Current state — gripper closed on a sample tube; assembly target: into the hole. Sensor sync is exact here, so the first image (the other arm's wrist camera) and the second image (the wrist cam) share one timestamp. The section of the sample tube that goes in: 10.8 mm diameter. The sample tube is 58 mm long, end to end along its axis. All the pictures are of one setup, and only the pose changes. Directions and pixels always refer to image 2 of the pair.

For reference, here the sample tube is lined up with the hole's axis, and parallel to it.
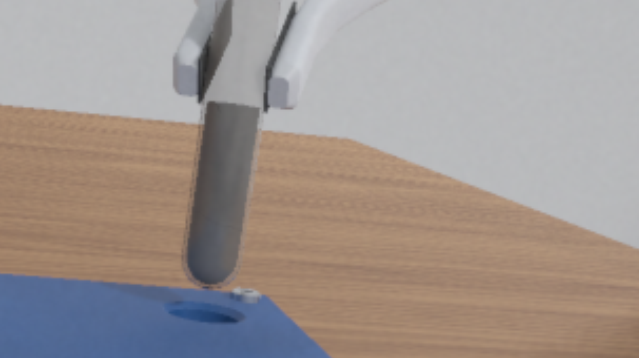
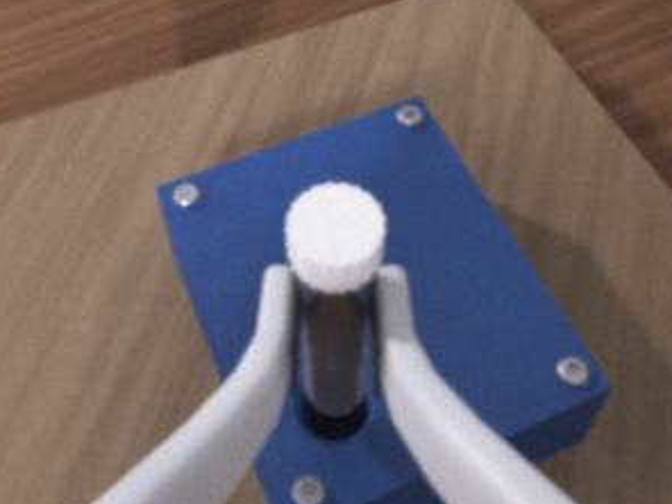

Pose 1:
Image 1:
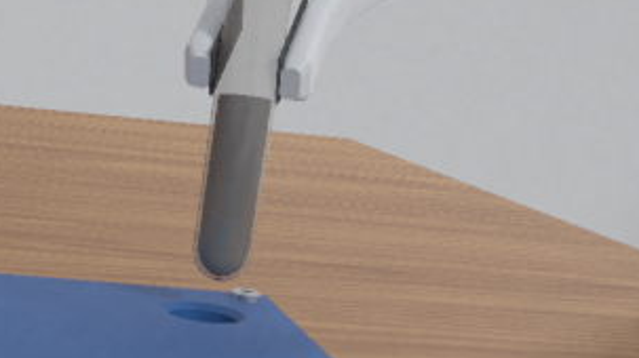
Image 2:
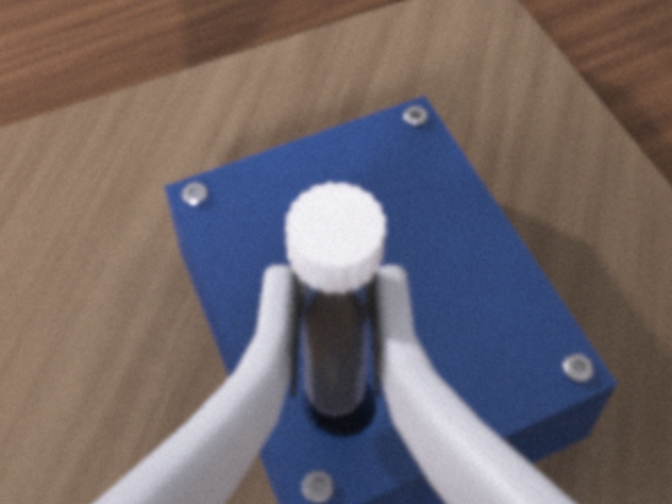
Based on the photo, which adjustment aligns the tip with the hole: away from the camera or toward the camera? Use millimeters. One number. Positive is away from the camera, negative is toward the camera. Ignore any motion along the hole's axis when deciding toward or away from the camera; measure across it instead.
1
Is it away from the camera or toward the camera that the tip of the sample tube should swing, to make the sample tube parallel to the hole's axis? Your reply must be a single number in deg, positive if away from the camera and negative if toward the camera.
0.0
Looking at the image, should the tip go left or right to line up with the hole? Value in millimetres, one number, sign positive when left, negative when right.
-2
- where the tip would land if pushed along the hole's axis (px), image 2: (335, 408)
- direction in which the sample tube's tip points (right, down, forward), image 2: [0.00, 0.65, 0.76]
